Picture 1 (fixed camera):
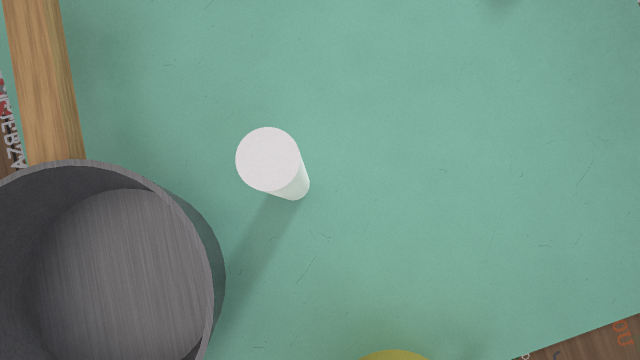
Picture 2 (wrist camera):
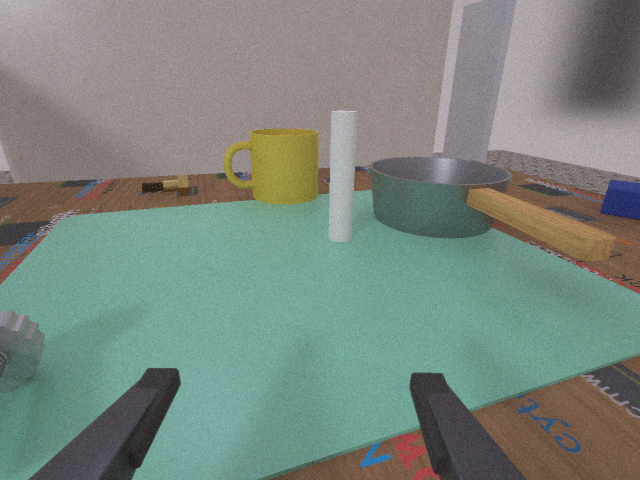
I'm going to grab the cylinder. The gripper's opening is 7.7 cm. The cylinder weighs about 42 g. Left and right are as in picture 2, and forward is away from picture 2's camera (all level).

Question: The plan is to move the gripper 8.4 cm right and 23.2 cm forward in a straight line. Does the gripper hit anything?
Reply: Yes.
